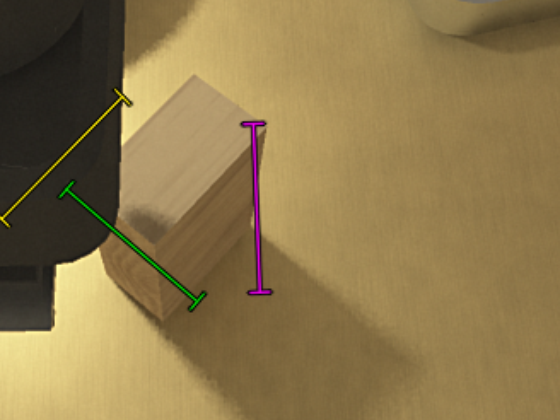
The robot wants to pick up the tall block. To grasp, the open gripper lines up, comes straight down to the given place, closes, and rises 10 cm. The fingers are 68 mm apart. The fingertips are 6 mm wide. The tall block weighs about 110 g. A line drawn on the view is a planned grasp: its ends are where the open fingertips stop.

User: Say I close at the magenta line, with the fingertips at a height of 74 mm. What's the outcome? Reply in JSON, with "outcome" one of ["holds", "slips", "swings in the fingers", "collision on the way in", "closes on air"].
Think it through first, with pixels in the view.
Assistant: Open fingertips: (259, 292) and (253, 123)
Way in: clear.
The fingers overlap it by 17 mm from their tips.
They meet a corner or a slope.
That's too steep for friction to hold.
Answer: {"outcome": "slips"}
